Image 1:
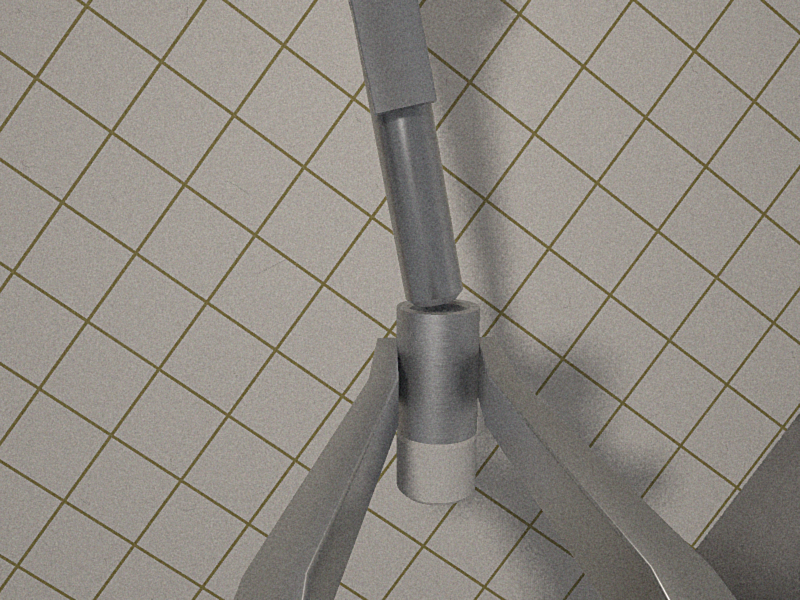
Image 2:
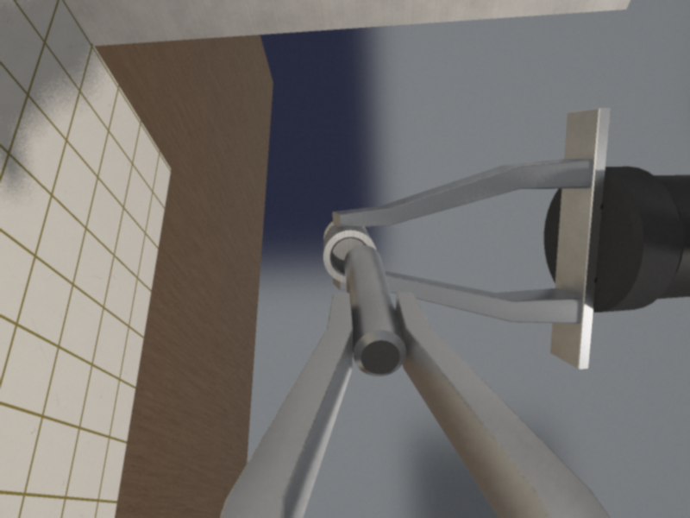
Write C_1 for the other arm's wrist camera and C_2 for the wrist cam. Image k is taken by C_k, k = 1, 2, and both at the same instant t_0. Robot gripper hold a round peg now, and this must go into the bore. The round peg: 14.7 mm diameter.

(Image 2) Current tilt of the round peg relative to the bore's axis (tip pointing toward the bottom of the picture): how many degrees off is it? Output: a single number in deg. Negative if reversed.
-11
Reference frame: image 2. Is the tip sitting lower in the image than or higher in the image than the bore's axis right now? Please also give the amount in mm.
Lower, 1.1 mm
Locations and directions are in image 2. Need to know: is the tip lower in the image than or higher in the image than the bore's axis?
Lower
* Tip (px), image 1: x=435, y=301
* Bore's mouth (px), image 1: x=438, y=306
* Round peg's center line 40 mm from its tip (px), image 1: x=406, y=139
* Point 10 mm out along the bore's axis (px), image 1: x=438, y=267
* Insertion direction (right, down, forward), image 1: [0.00, 0.98, 0.19]
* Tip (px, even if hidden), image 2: x=362, y=260
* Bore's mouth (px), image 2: x=350, y=257
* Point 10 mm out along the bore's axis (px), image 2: x=351, y=261
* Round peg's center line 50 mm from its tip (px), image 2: x=373, y=319
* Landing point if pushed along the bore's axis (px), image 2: x=362, y=259
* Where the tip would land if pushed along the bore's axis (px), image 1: x=435, y=309
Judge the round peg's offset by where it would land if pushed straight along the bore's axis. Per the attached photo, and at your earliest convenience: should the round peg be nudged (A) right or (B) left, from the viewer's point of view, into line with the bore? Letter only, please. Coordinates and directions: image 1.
A
